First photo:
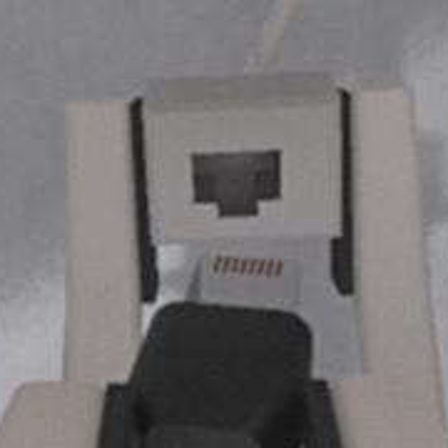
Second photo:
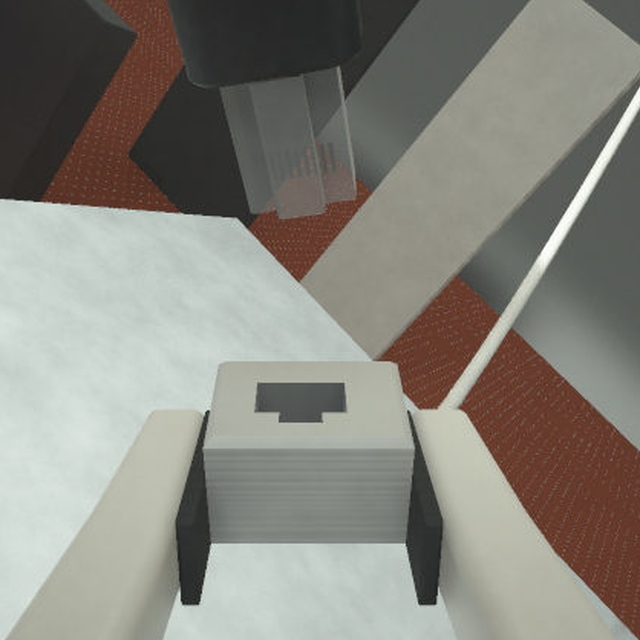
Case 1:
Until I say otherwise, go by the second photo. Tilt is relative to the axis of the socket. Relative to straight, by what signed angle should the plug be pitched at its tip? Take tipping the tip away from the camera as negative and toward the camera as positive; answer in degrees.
+8.3°
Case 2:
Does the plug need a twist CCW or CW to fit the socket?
It needs a 3.1° twist CCW.
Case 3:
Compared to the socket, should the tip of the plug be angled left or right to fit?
Left.
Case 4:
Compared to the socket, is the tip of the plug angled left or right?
Right.
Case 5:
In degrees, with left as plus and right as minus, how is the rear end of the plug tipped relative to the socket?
+10.3°
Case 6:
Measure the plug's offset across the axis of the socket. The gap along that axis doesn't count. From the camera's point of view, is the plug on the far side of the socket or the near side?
The near side
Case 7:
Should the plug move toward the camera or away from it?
away
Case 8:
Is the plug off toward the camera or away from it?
toward
